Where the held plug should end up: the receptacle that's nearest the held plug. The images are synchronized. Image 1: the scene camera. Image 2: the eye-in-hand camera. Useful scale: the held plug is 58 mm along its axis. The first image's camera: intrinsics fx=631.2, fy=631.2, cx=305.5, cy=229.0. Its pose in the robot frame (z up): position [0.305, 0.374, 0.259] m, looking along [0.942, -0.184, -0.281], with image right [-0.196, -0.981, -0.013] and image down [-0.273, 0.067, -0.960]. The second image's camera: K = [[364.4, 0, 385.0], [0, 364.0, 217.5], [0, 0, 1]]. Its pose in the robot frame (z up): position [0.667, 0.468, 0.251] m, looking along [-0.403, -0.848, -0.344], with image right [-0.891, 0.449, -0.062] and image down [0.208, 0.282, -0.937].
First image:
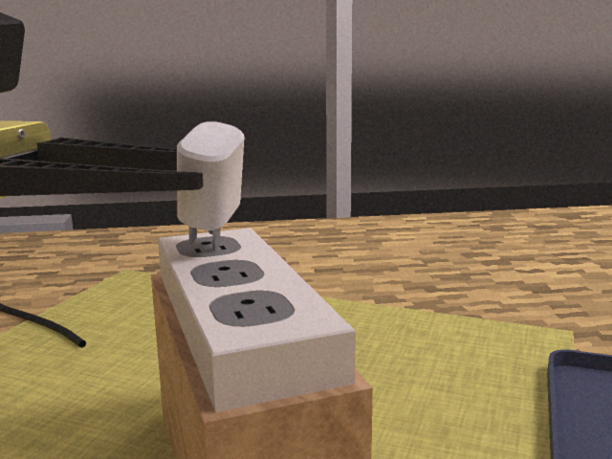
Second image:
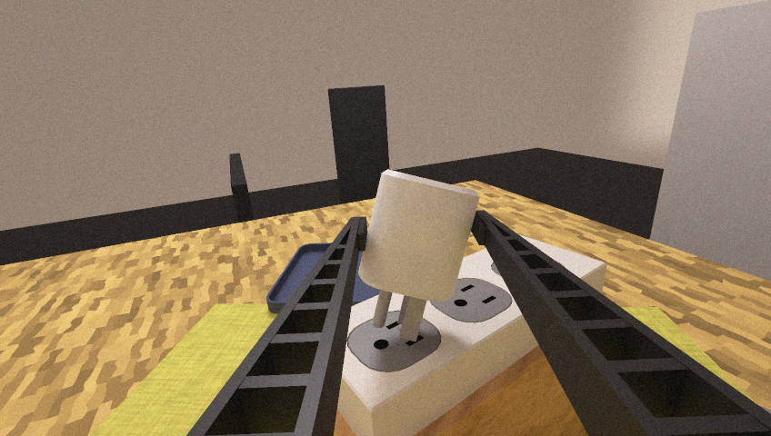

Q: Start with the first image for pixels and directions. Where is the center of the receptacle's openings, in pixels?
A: [208, 246]

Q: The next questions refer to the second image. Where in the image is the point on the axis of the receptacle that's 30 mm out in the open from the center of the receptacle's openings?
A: [389, 268]

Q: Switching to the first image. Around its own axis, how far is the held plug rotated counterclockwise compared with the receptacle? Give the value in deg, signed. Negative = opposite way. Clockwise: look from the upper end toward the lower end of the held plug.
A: -35.5

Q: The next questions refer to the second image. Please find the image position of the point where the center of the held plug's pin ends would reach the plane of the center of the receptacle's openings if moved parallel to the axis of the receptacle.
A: [393, 337]

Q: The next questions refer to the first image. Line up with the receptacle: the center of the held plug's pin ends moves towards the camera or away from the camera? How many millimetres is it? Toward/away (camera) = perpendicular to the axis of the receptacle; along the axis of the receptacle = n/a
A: 0.1 mm towards

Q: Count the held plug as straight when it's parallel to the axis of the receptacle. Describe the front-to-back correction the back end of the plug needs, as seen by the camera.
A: Leaning away from the camera

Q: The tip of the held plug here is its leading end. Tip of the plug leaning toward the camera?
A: No

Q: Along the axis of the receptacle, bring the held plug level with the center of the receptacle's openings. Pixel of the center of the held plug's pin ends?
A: [208, 246]

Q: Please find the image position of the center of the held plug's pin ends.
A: [208, 238]

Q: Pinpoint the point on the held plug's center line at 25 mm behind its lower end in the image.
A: [209, 198]

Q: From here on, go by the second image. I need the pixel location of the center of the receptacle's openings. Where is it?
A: [393, 337]

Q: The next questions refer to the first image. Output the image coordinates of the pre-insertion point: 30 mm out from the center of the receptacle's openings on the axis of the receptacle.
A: [205, 188]

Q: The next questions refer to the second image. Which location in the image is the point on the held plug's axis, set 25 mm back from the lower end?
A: [408, 266]

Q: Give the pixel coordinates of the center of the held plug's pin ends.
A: [392, 329]

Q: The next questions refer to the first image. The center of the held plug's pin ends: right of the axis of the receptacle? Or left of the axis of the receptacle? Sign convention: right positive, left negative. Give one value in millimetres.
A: 0.2

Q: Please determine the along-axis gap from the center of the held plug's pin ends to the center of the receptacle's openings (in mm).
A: 3.9

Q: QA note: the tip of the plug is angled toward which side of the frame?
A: Left

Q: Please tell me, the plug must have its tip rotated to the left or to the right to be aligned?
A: To the right.

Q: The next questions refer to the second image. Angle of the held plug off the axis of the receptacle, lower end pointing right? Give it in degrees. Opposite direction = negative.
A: -17.2

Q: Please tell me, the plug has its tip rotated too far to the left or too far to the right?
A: Too far to the left.
